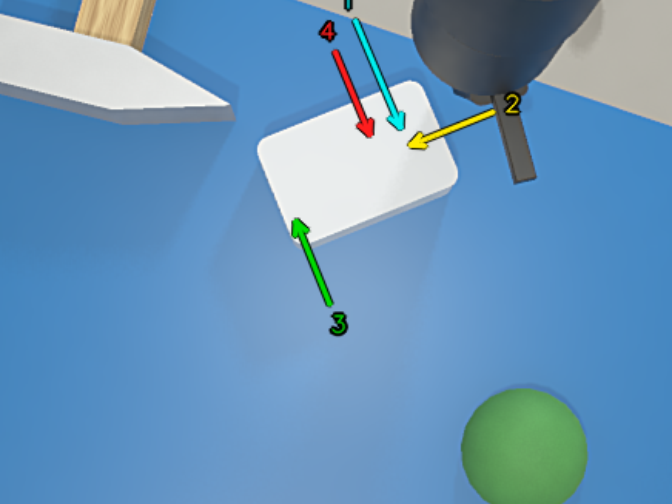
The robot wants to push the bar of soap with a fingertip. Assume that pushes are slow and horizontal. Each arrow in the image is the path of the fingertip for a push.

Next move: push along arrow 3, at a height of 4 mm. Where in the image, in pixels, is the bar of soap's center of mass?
[356, 166]

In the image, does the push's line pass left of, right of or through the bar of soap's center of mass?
Left of it

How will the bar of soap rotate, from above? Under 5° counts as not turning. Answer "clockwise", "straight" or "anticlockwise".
clockwise
